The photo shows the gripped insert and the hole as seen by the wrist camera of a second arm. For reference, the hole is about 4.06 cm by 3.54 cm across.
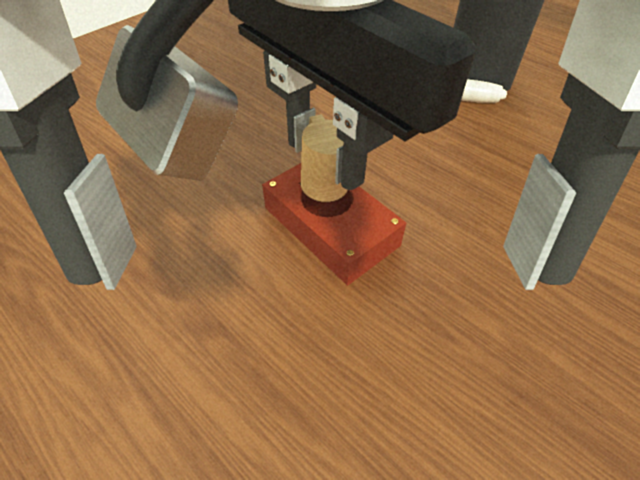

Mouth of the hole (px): (327, 197)
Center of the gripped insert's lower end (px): (324, 183)
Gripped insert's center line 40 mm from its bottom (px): (328, 137)
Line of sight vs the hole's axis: 45°
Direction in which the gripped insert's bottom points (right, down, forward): [-0.06, 0.60, 0.79]
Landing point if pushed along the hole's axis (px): (324, 191)
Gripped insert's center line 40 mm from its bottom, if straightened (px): (325, 136)
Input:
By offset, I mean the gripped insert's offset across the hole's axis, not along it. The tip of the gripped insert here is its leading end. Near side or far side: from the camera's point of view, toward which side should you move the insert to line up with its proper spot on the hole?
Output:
Near side
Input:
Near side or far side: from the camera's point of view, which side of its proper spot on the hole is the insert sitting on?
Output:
Far side
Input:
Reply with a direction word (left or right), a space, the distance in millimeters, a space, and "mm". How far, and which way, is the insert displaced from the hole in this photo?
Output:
left 1.8 mm
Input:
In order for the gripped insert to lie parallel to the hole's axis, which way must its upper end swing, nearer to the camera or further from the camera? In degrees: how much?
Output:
Further, 2°
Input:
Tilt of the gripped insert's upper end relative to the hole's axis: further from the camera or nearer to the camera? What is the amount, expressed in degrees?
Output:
Nearer, 2°
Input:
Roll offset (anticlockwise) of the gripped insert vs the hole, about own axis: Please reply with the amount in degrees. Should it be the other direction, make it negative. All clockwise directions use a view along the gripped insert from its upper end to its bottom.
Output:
-18
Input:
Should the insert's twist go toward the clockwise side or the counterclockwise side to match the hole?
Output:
counterclockwise
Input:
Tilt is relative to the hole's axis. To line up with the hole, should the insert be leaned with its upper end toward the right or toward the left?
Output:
Its upper end should be leaned toward the left.
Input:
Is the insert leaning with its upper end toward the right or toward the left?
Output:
Its upper end is leaning toward the right.
